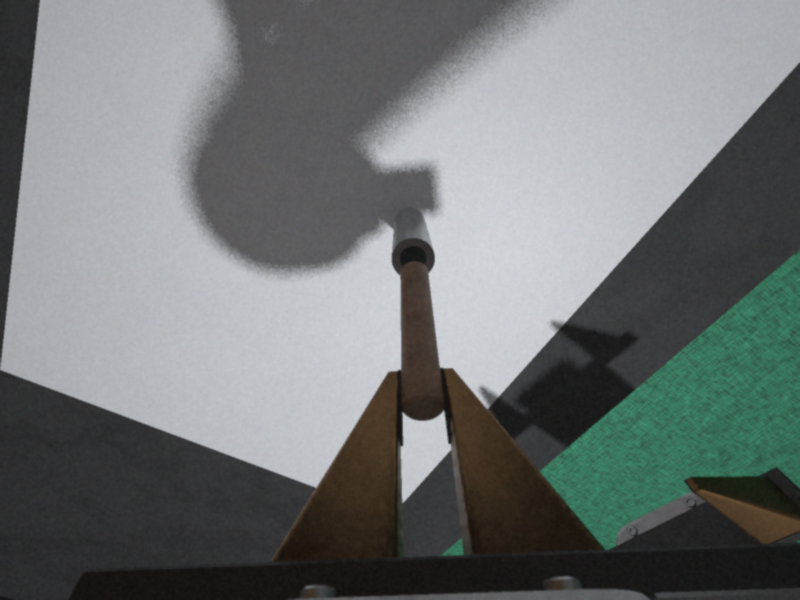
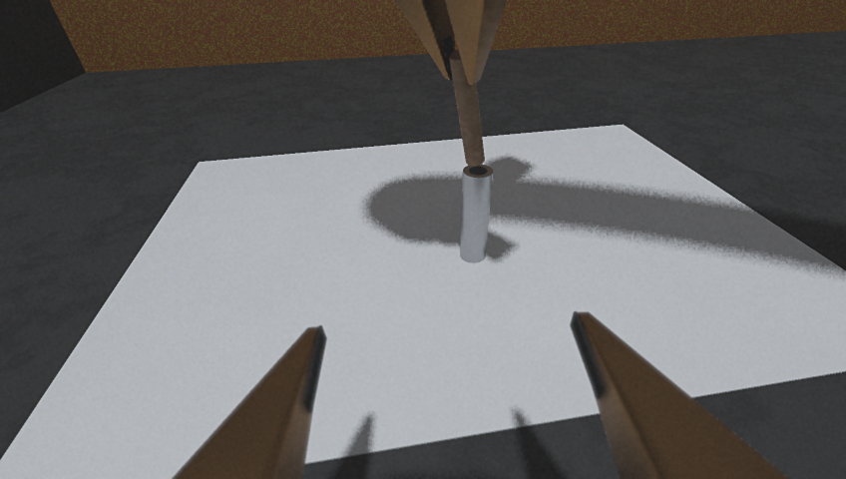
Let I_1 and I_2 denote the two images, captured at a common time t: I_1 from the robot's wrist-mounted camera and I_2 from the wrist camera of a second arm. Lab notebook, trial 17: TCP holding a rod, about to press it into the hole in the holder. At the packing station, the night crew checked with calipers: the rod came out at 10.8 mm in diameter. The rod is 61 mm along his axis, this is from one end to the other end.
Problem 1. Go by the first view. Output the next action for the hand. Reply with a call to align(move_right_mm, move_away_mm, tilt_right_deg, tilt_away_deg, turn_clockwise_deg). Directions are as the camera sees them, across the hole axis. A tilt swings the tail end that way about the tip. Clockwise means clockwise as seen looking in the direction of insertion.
align(0.1, -2.9, 1, -14, 0)

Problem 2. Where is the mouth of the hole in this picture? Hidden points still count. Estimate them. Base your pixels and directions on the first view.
(413, 259)

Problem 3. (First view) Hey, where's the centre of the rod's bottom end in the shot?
(414, 272)

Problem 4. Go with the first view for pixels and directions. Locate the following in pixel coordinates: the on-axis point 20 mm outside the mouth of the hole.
(415, 277)

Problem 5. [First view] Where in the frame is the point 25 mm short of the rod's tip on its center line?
(417, 315)

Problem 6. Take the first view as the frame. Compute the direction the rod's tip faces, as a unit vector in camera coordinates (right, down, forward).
[-0.01, -0.63, 0.78]

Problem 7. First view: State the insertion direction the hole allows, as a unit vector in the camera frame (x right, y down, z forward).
[0.00, -0.43, 0.90]

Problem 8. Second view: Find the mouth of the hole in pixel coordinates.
(478, 170)

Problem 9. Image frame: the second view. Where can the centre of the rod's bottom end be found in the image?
(475, 161)

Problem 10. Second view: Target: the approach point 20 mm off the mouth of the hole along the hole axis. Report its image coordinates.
(480, 137)

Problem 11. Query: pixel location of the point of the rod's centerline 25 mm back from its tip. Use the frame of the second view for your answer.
(469, 122)

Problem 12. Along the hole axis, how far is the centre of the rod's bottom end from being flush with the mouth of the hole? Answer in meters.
0.0070 m

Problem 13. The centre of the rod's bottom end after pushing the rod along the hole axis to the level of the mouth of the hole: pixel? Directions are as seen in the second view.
(474, 172)

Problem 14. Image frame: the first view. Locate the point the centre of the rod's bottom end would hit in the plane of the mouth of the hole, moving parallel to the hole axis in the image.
(413, 266)
